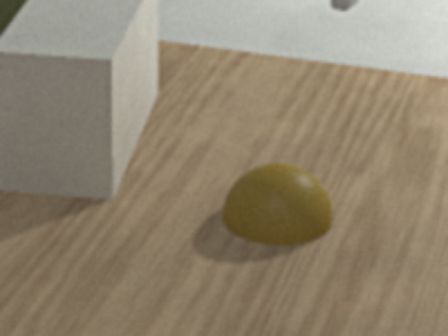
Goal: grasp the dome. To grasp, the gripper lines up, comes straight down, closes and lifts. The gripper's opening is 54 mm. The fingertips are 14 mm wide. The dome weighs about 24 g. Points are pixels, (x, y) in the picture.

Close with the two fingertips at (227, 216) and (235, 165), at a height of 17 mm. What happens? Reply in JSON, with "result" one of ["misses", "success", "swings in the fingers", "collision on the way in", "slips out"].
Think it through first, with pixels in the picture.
Way in: clear.
The fingers overlap it by 5 mm from their tips.
They meet a corner or a slope.
That's too steep for friction to hold.
Answer: {"result": "slips out"}
